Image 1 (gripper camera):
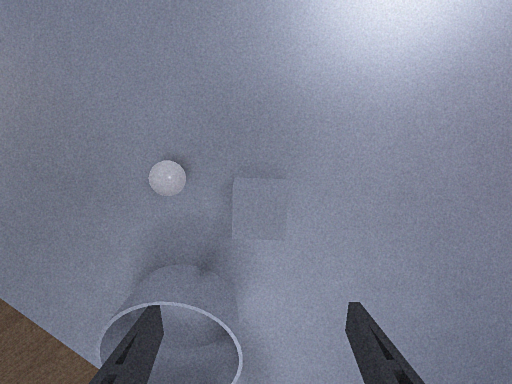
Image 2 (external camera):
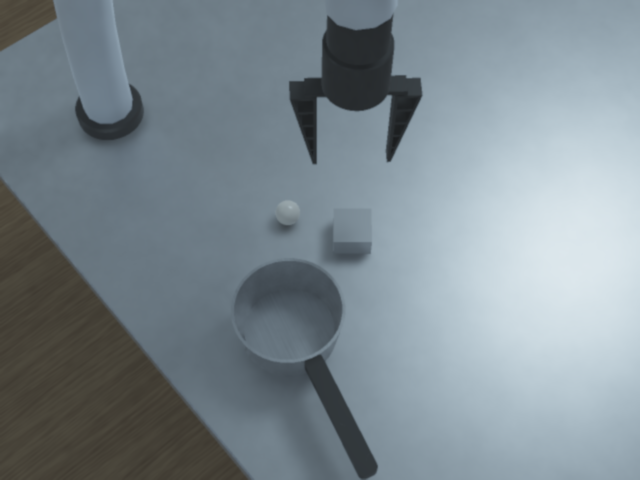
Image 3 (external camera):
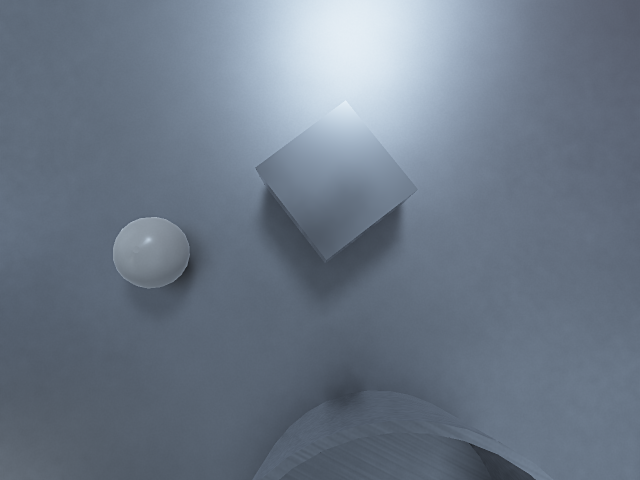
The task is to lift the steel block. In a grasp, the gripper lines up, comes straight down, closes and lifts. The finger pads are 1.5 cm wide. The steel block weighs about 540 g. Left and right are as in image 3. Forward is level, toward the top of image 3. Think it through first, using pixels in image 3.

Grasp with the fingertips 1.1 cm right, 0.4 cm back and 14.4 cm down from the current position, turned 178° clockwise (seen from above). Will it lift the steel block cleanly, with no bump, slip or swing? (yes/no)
Open fingertips: (267, 241) and (396, 124)
Their height above the table: 1.8 cm
Way in: clear.
The fingers overlap it by 1.3 cm from their tips.
Width at the pads: 4.8 cm
Once gripped, the pads press on it about 5° from head-on.
Weight: about 540 g
Center of mass: (334, 187), 0.2 cm horizontally from the middle of where it's gripped
The pads can hold that.
Answer: yes
